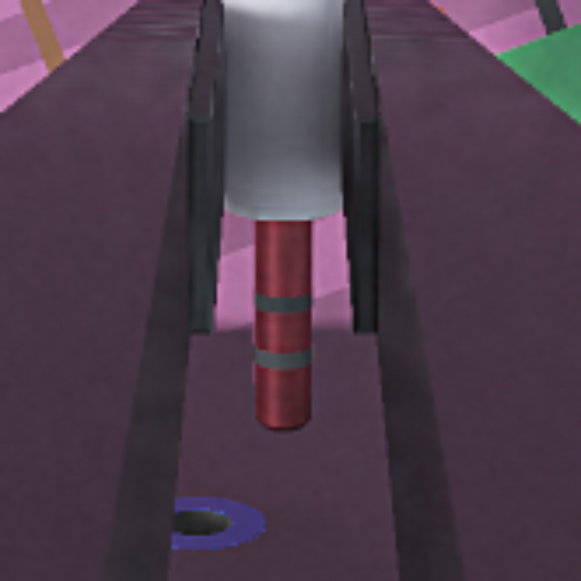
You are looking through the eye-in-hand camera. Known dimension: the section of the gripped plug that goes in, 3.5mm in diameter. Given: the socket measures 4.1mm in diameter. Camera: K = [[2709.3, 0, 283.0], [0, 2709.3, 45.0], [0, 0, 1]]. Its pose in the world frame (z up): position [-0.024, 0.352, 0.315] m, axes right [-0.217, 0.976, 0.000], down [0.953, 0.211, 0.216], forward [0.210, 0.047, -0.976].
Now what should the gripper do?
Shift the gripped plug 5.1 mm left and 6.5 mm toward the camera. Then push it straight in.
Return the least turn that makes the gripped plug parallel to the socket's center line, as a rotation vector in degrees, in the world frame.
[0, 0, 0]
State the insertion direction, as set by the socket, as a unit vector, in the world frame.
[0.98, 0.22, 0.00]
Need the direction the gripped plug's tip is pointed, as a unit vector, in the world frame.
[0.98, 0.22, 0.00]
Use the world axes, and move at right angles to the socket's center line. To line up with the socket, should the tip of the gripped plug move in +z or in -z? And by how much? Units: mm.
+z, 6.6 mm
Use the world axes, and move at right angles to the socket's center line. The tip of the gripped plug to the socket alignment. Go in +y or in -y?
-y
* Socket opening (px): (197, 523)
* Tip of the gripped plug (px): (283, 425)
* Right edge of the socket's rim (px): (232, 523)
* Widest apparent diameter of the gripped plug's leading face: 40 px
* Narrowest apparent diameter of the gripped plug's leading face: 14 px
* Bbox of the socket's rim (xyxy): [163, 510, 231, 536]
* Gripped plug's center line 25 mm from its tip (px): (283, 24)
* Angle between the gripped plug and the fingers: 90°
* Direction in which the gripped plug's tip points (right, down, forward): [0.00, 0.98, 0.22]
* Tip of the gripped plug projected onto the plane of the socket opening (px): (283, 481)
